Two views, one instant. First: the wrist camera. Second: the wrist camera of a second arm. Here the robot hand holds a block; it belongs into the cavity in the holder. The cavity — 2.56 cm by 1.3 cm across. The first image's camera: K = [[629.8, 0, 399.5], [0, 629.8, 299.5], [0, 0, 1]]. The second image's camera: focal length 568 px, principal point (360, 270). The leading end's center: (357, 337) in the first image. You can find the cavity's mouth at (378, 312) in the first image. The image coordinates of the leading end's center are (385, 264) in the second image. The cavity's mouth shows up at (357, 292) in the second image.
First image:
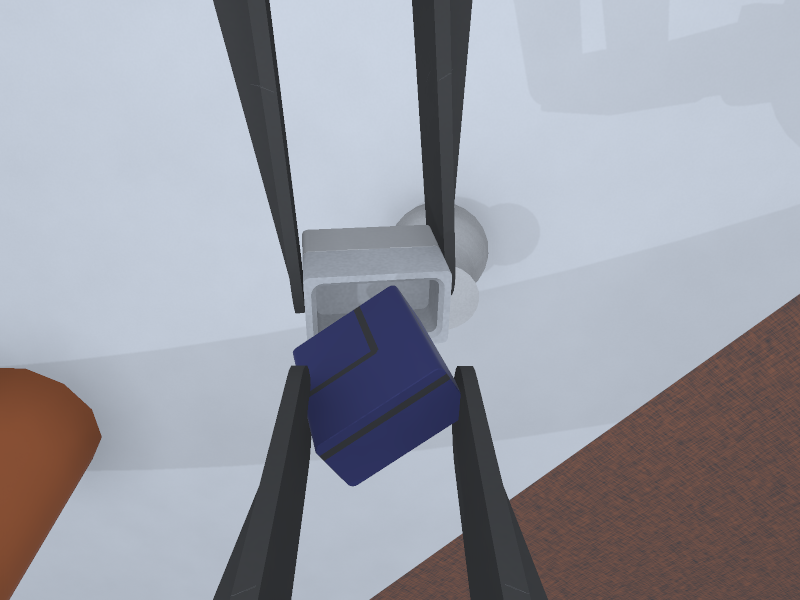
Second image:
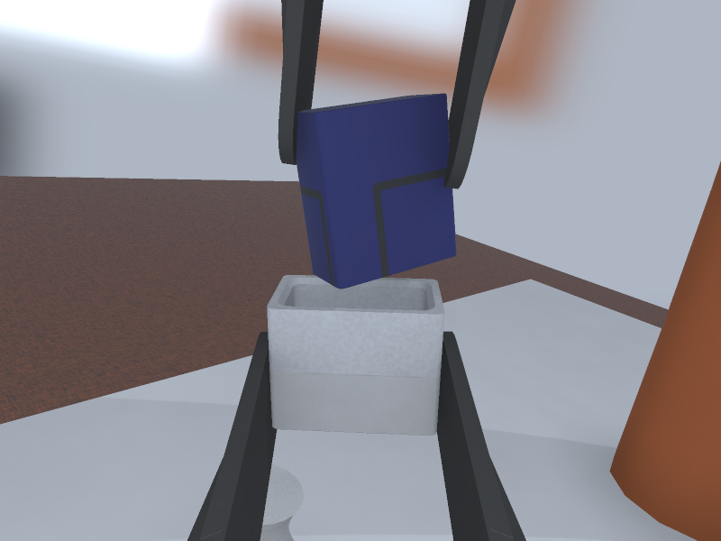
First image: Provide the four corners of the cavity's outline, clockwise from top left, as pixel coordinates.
(315, 288), (440, 281), (437, 334), (318, 342)
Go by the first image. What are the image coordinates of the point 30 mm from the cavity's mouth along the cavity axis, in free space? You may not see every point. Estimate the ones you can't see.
(399, 404)
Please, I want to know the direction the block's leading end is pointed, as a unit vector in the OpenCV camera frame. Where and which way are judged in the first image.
[-0.27, -0.48, 0.83]
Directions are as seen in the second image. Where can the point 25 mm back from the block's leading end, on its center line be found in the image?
(370, 126)
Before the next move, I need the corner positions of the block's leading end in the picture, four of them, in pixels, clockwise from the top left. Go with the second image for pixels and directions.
(310, 273), (422, 242), (459, 255), (339, 290)
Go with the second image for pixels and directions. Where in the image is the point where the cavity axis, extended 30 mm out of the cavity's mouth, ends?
(359, 124)
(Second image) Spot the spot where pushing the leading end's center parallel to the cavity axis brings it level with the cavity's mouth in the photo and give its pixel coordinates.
(384, 288)
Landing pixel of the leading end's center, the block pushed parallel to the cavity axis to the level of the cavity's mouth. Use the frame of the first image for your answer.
(355, 324)
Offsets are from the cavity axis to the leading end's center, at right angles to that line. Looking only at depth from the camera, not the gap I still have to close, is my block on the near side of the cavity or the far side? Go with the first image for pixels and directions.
It's on the far side.
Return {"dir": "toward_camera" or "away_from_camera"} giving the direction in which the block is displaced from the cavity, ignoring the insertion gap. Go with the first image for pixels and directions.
{"dir": "away_from_camera"}
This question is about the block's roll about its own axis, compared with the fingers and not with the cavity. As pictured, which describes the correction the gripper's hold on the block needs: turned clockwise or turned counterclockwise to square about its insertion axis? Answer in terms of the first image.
It needs to be turned clockwise.
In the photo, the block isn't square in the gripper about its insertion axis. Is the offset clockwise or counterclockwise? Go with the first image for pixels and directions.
Counterclockwise
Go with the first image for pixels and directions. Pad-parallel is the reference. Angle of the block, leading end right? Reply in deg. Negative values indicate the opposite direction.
-14
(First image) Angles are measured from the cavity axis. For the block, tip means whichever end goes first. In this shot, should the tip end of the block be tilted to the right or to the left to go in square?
It should be tilted to the right.
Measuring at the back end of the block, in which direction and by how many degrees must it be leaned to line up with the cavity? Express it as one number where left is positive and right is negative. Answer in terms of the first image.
+7°
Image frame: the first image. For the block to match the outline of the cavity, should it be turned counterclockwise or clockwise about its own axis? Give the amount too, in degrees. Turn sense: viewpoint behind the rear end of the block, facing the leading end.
Clockwise, 31°
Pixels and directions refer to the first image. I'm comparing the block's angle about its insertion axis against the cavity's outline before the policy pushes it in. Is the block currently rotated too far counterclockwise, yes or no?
Yes.
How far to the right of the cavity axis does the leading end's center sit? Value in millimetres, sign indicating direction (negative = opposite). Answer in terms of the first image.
-5.2
